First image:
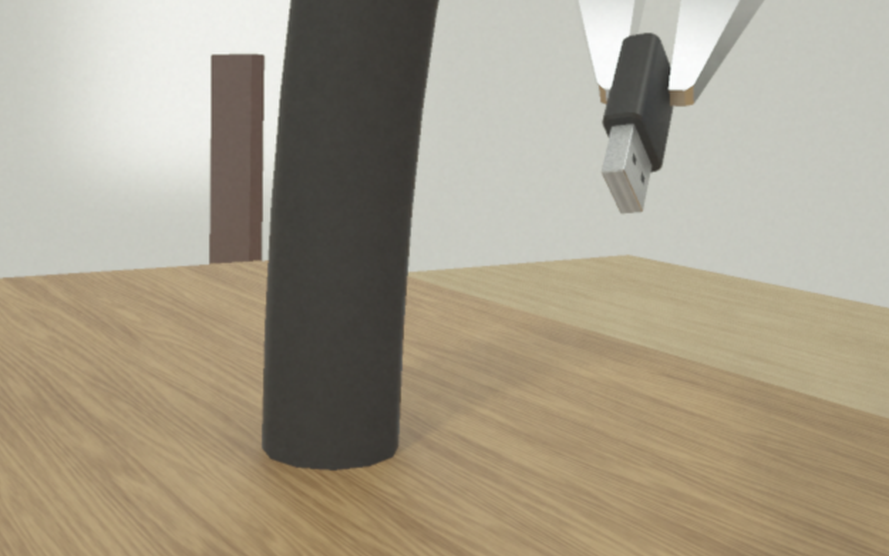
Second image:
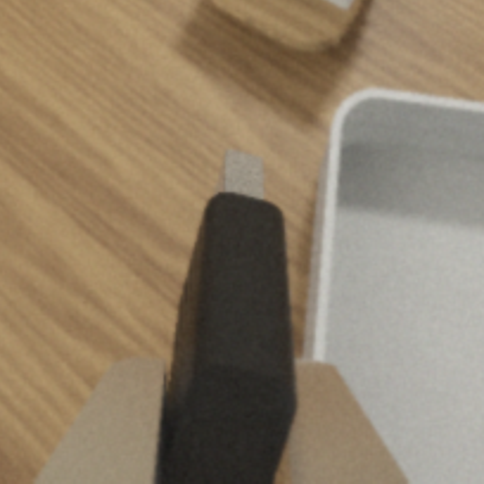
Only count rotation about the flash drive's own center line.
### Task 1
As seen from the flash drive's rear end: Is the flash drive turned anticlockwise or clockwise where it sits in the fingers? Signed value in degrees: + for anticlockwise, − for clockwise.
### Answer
-14
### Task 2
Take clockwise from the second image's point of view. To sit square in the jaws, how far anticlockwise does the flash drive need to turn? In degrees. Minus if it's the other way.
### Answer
14
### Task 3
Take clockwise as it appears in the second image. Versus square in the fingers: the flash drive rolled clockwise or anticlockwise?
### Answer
Clockwise
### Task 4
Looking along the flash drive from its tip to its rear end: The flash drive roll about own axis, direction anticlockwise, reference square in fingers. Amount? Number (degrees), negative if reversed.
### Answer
14
